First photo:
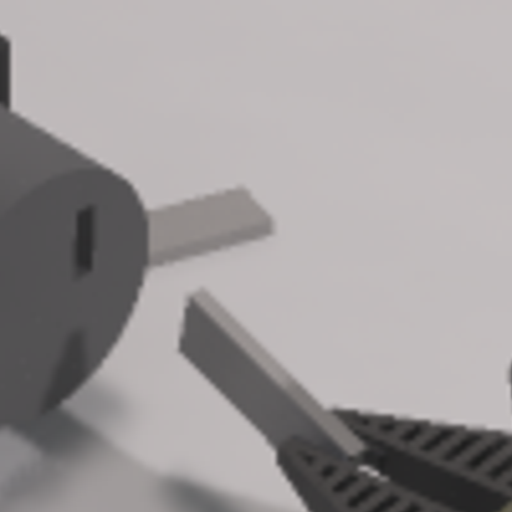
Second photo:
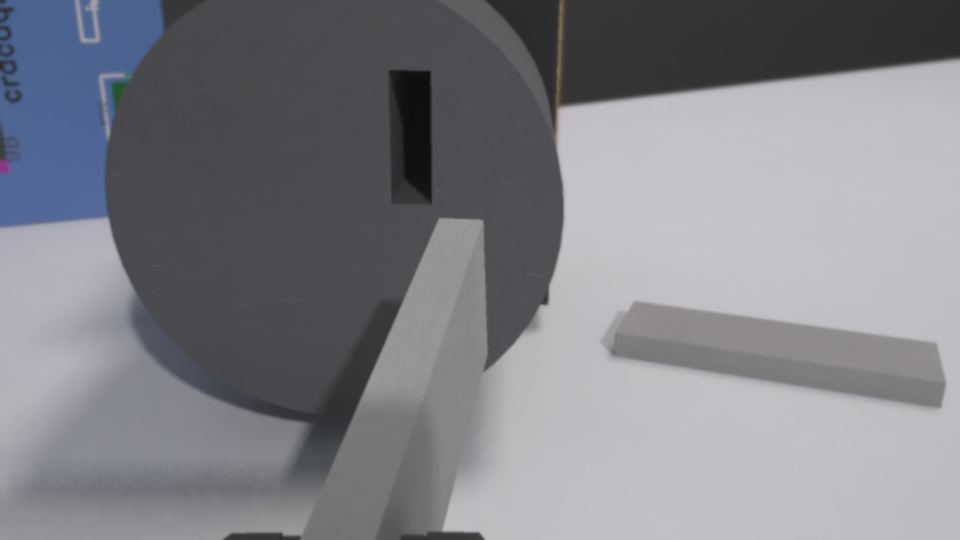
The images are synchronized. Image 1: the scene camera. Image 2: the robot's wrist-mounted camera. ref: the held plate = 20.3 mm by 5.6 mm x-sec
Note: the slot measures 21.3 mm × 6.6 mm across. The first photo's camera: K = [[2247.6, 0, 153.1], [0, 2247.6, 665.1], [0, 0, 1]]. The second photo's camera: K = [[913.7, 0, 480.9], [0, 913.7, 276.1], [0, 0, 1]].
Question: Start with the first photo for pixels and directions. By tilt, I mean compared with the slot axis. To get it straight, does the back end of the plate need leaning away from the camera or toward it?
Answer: Toward the camera

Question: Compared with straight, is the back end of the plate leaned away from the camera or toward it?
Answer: Away from the camera

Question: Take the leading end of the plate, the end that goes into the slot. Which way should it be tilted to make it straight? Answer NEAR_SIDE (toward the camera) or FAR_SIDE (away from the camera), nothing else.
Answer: FAR_SIDE

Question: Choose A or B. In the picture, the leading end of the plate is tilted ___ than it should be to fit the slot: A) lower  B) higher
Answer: B

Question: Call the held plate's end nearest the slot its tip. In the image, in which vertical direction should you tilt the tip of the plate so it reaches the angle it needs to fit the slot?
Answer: Down

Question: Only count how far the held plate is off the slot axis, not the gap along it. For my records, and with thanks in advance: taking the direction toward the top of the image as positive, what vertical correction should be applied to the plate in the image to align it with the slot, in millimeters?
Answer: +2.2 mm

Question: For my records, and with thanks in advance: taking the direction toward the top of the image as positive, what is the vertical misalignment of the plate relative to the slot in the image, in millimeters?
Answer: -2.2 mm

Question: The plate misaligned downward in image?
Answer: Yes

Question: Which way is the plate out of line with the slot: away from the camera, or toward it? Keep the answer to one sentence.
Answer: It is out of line away from the camera.
